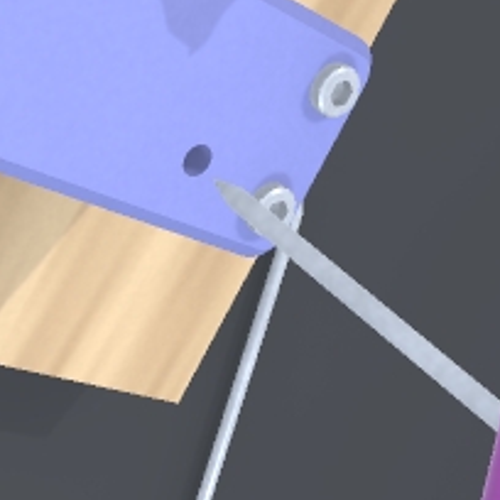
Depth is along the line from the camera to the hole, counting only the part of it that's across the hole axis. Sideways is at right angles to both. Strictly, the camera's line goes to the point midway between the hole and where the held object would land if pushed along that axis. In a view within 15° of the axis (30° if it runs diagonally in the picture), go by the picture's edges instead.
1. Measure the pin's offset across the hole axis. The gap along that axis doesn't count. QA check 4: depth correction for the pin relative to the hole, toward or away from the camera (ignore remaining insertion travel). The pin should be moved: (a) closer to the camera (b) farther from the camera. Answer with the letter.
b

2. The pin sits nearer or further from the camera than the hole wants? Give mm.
Nearer, 6 mm.

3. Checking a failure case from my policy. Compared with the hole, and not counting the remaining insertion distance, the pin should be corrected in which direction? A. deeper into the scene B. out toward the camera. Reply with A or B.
A

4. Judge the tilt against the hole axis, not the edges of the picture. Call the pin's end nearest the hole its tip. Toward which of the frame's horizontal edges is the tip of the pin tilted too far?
Toward the top edge

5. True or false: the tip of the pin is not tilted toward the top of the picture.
False

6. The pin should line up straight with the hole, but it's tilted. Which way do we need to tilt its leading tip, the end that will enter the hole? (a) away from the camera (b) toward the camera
a

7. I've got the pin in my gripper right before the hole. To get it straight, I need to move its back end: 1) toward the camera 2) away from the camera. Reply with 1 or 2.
1

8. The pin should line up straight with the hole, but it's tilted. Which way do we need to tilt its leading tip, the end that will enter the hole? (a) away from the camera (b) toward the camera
a
